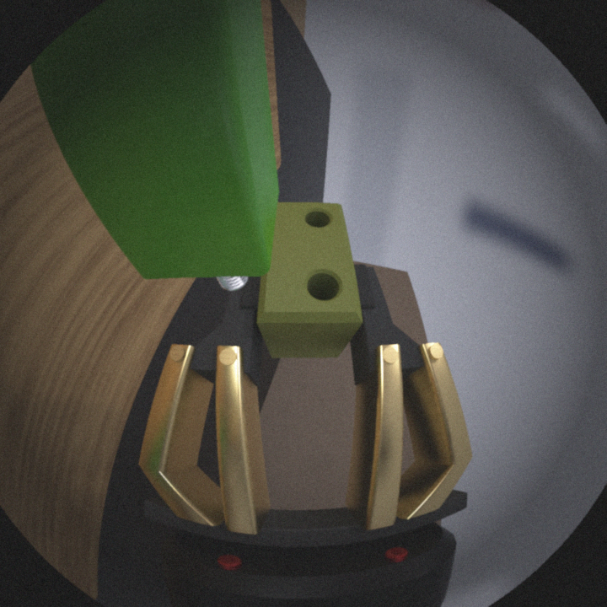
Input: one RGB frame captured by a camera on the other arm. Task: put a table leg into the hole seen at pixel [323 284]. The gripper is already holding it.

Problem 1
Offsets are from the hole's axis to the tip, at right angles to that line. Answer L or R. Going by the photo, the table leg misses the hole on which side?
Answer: L
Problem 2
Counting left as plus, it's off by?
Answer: 24 mm
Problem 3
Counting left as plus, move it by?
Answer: -24 mm
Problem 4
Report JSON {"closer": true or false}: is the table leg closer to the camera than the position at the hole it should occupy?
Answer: {"closer": false}
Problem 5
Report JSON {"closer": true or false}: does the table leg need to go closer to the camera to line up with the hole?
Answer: {"closer": true}
